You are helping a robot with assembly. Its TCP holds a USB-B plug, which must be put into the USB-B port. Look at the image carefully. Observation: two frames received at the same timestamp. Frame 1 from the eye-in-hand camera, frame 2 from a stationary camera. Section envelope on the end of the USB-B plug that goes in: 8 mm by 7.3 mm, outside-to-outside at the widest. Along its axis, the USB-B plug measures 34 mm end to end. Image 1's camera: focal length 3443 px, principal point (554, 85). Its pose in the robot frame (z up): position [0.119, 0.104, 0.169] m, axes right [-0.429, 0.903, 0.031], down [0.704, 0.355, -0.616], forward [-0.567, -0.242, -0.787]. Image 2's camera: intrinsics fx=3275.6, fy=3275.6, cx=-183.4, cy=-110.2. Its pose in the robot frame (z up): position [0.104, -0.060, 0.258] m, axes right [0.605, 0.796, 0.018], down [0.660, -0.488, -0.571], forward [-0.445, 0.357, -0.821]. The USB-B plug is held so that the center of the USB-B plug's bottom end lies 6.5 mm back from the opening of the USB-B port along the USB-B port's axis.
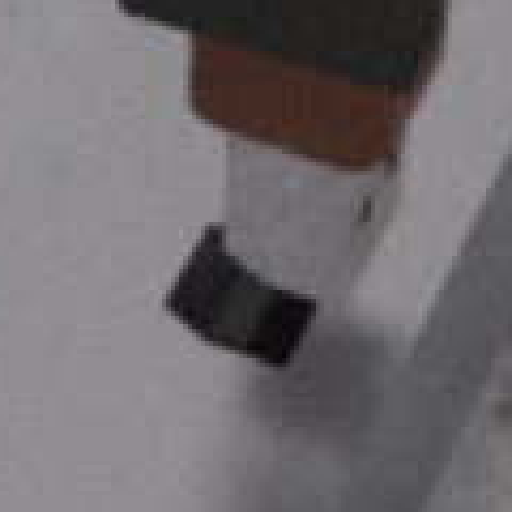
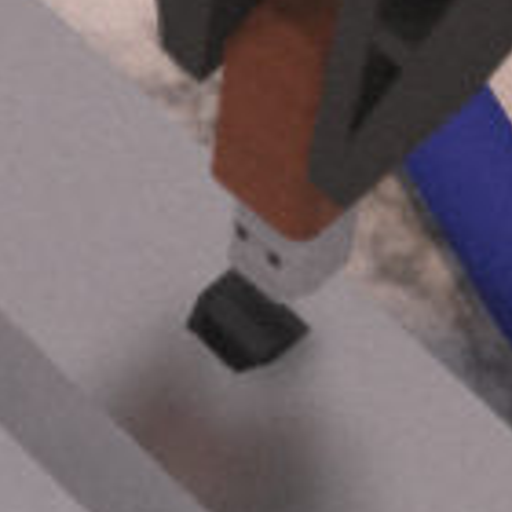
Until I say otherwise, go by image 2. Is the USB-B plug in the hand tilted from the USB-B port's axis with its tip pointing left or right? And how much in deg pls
Right, 4°
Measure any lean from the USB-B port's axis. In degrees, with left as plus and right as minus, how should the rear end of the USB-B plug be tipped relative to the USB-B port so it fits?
-4°
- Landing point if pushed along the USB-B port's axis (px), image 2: (272, 296)
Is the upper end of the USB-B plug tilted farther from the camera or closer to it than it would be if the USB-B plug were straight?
farther
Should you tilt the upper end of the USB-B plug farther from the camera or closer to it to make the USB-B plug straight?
closer
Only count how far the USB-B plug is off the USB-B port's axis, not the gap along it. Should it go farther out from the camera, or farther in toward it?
Farther in toward the camera, 3.1 mm.
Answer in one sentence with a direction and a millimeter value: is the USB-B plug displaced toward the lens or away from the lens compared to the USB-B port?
It is displaced 3.1 mm away from the lens.
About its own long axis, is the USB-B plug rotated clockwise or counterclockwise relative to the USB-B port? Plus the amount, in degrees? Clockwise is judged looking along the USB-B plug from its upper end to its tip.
Counterclockwise, 1°
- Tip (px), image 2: (282, 259)
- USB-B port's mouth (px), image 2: (242, 322)
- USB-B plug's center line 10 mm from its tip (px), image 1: (315, 109)
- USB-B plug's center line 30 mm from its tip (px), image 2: (316, 37)
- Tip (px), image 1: (308, 236)
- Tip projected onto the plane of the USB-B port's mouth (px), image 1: (311, 306)
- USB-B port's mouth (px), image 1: (250, 286)
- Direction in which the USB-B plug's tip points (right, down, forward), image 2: [0.02, 0.64, 0.77]
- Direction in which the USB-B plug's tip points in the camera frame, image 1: [-0.09, 0.67, 0.73]
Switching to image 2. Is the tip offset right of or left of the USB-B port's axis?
Right
